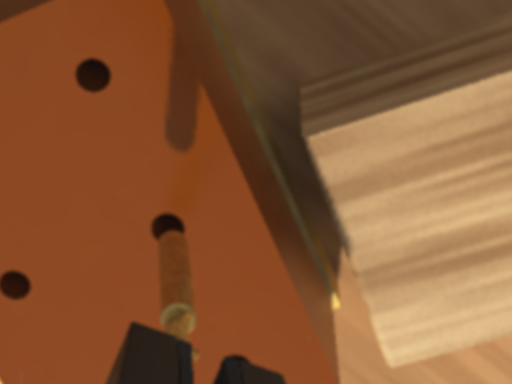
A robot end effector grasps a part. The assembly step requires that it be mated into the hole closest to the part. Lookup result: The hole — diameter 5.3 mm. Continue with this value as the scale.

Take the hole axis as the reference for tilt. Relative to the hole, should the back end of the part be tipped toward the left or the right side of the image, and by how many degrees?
Toward the left side, 5 degrees
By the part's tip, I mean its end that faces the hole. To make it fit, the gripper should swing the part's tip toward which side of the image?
Right
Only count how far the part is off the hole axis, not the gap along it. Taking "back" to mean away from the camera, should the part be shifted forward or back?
back
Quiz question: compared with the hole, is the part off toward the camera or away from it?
Toward it
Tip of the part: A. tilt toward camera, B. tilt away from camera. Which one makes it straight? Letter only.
A
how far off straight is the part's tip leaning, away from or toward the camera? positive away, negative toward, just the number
+7°
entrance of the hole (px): x=167, y=228
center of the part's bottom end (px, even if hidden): x=173, y=244
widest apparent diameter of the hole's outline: 34 px
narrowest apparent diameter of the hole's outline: 31 px
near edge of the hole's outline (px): x=170, y=213
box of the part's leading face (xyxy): [160, 232, 185, 255]
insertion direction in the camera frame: [0.12, -0.39, 0.91]
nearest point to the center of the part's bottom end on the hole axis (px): x=164, y=248
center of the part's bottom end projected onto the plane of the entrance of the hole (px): x=176, y=224
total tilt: 9°
